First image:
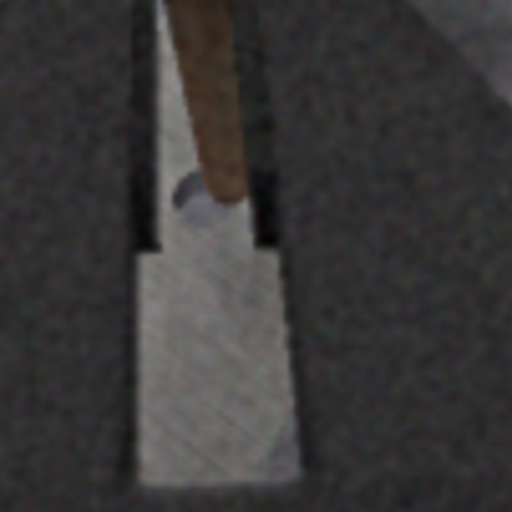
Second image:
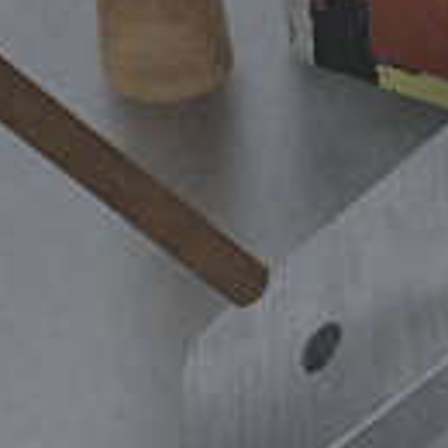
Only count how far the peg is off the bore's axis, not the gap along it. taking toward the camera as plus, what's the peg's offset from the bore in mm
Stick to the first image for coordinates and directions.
+1.5 mm
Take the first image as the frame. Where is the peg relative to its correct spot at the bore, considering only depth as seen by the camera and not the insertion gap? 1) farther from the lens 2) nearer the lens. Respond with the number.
2
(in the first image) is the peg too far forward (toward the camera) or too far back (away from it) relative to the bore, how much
too far forward, 1.5 mm
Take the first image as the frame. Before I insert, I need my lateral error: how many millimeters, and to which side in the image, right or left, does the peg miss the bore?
3.0 mm, right
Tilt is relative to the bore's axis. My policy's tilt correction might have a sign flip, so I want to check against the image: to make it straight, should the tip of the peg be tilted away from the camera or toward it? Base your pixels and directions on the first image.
The tip should be tilted toward the camera.
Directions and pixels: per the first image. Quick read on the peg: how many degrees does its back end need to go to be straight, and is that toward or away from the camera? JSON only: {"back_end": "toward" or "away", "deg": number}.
{"back_end": "away", "deg": 5}
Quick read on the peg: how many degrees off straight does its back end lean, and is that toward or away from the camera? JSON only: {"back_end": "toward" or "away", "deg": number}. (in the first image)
{"back_end": "toward", "deg": 5}
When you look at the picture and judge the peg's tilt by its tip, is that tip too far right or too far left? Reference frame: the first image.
The tip is too far right.
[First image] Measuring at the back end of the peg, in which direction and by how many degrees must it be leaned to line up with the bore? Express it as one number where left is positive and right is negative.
-2°
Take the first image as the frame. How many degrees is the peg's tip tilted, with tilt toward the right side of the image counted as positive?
2°
